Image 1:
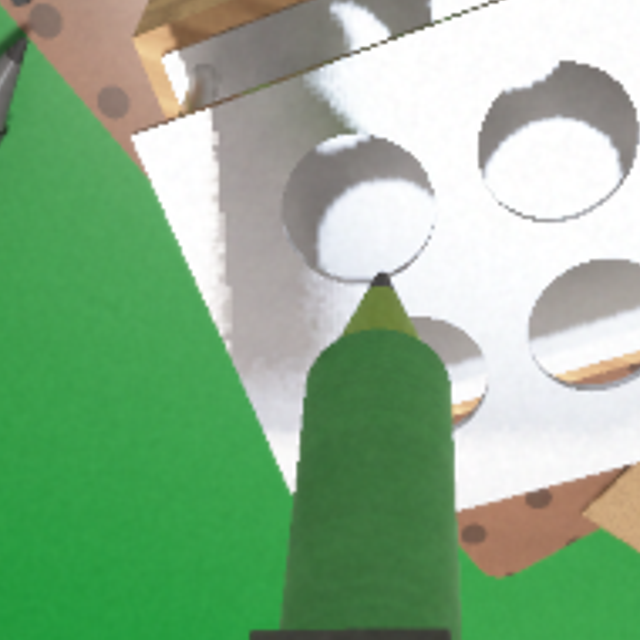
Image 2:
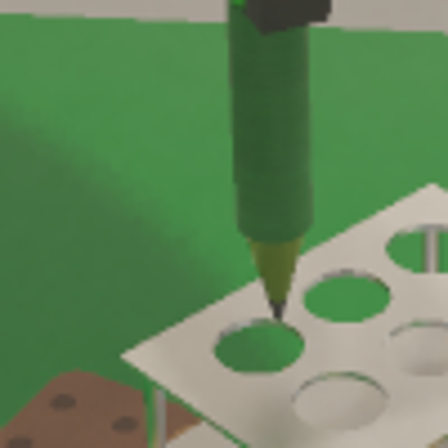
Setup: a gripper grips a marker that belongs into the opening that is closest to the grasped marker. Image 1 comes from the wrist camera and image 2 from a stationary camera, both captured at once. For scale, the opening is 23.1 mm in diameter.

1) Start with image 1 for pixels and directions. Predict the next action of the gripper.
Tilt the marker's tail end 2° toward the viewer, pivoting on its leading end. Shift the marker 3.4 mm to the left and 5.1 mm toward the viewer. Then push it straight in.

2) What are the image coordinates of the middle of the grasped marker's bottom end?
(382, 277)

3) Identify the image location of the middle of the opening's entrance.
(358, 212)

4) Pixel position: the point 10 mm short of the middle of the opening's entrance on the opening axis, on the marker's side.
(358, 241)

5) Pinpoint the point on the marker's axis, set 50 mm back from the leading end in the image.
(375, 485)

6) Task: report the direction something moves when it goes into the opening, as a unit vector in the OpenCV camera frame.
[0.03, -0.67, 0.75]

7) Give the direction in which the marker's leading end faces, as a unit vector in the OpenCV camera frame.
[0.05, -0.69, 0.72]

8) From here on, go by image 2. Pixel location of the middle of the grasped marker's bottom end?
(278, 318)

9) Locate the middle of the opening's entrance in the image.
(258, 346)

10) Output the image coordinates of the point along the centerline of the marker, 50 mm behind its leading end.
(272, 154)

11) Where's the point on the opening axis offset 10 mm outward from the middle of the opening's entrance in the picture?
(257, 314)

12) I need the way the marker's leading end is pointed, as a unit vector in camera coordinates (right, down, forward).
[0.00, 0.85, 0.53]

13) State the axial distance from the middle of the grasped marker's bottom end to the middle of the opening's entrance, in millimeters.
10.9 mm

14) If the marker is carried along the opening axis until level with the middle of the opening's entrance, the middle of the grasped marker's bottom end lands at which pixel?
(279, 354)

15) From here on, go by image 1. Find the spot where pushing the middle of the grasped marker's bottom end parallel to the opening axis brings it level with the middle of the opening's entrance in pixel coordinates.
(381, 244)
